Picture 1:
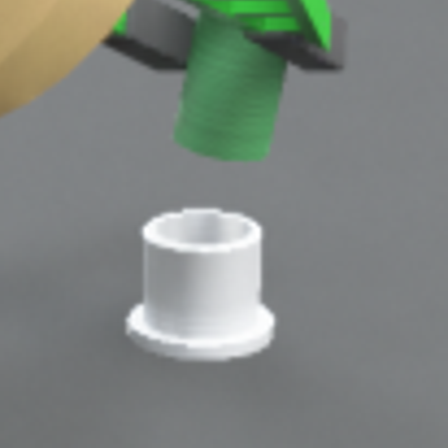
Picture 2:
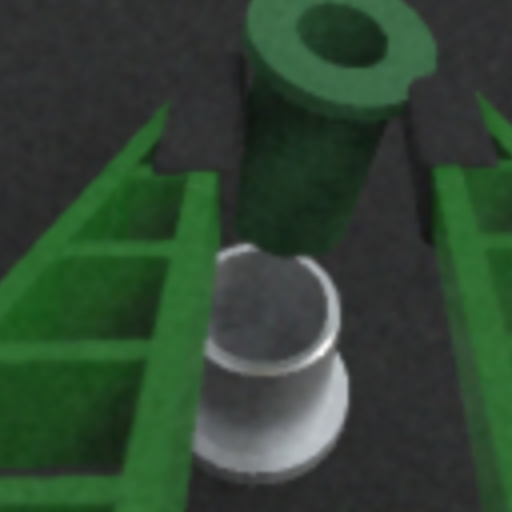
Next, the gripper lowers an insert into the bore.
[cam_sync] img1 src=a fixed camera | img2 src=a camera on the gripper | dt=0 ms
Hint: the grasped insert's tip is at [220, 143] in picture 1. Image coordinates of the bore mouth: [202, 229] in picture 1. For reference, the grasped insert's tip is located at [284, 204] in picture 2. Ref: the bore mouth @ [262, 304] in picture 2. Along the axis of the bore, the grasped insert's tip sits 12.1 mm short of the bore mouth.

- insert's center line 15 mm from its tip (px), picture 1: [241, 44]
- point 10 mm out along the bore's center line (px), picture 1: [203, 162]
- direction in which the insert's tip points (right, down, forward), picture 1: [-0.15, 0.89, 0.42]
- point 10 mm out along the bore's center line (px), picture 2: [267, 240]
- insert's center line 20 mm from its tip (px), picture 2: [333, 61]
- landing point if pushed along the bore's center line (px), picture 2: [277, 281]
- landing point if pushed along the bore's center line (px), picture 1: [219, 223]

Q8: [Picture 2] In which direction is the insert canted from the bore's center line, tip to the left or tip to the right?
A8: left

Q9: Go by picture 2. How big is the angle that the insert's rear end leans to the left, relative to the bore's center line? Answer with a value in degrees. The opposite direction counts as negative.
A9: -10

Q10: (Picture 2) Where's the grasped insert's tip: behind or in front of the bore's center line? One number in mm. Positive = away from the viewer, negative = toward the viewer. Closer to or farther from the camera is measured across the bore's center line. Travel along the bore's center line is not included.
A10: 3.1

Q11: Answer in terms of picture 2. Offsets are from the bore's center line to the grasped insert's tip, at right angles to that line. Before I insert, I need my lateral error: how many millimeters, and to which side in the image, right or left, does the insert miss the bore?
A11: 1.4 mm, right

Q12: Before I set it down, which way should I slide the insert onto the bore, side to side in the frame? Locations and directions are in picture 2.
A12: Left

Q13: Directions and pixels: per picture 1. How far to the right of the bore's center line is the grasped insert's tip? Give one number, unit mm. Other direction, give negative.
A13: 2.4

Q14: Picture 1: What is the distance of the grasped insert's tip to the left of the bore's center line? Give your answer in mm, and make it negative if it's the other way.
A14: -2.4
